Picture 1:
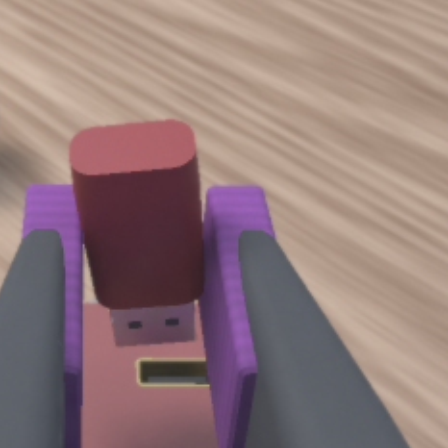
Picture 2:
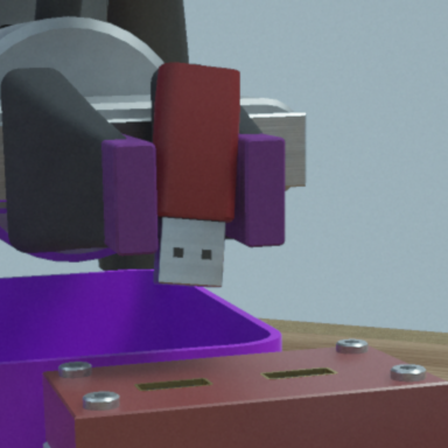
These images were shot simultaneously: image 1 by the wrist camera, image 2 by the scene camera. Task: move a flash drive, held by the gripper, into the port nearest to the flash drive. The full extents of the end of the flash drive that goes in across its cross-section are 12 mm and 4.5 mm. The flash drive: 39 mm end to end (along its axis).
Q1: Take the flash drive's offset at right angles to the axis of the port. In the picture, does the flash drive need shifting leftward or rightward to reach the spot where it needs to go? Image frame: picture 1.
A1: It needs shifting rightward.
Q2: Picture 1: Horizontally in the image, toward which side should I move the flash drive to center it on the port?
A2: The right.
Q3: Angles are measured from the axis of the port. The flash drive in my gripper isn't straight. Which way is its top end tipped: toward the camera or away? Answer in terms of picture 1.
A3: Toward the camera.
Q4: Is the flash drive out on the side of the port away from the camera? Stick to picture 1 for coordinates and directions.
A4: No
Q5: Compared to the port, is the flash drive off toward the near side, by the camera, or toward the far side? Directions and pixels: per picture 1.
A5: Toward the near side, 7.0 mm.
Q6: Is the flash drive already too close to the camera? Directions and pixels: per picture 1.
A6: Yes
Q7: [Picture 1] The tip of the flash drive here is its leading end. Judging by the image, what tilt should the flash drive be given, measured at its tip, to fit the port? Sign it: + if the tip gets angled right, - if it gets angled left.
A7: -6.2°
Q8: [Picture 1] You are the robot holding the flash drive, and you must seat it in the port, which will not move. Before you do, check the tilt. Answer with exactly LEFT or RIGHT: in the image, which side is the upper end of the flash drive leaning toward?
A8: LEFT
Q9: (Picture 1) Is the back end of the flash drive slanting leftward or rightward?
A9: It slants leftward.
